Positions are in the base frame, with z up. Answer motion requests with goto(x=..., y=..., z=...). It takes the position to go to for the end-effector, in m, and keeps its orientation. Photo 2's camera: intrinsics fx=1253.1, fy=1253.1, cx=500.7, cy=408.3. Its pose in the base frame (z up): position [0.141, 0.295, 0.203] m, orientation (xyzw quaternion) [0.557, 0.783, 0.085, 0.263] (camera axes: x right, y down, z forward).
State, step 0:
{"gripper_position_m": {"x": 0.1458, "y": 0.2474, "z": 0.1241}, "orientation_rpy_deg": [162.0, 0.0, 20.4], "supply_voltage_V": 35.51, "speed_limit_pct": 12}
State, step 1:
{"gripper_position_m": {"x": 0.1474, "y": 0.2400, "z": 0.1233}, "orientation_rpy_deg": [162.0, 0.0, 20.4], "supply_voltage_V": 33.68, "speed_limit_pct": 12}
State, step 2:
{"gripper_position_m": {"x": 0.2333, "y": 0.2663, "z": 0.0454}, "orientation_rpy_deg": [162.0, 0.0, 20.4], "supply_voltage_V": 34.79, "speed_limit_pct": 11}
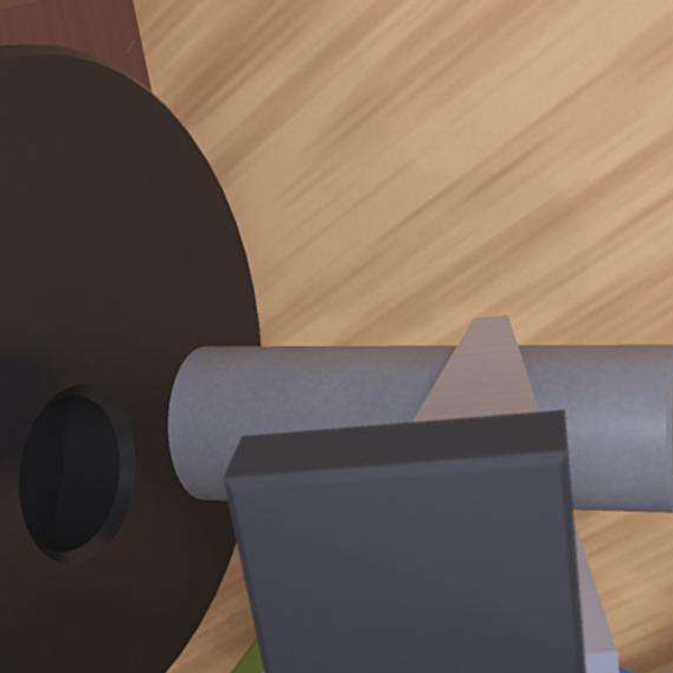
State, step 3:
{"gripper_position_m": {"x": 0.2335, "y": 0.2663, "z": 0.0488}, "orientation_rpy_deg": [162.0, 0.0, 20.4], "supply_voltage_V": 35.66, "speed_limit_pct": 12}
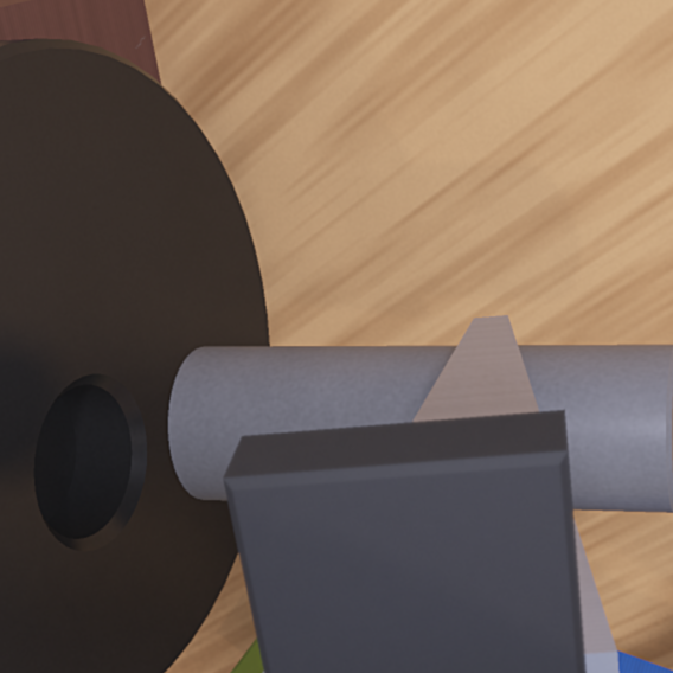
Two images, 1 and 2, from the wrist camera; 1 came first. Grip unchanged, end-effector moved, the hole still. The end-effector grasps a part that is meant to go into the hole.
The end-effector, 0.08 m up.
goto(x=0.2335, y=0.2663, z=0.1288)
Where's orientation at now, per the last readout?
[162.0, 0.0, 20.4]
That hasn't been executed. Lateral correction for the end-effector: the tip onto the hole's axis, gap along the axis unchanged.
goto(x=0.2386, y=0.2682, z=0.0539)
